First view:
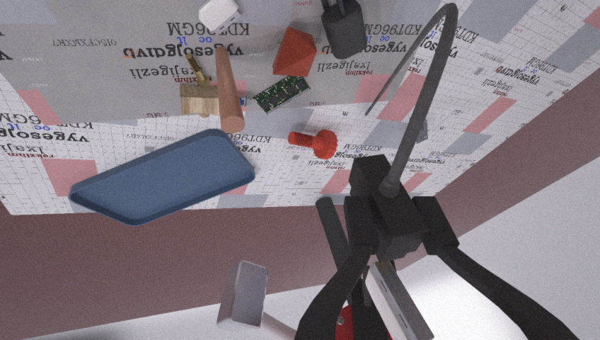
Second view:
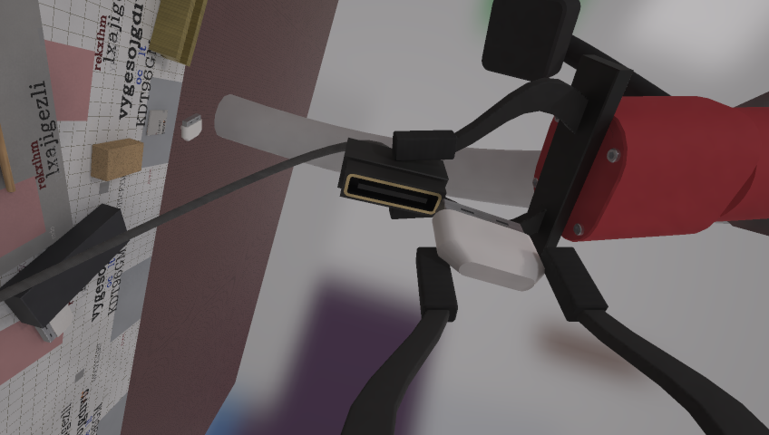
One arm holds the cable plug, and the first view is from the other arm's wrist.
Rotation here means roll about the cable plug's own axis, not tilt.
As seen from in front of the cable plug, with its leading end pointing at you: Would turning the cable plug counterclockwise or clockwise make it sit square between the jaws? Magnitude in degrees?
Clockwise, 21°
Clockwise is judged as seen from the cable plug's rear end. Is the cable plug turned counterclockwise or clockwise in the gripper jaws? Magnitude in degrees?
Clockwise, 21°
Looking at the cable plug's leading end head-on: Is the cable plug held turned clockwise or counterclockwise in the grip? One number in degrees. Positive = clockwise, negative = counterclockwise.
-21
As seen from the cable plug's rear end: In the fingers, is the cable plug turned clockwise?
Yes
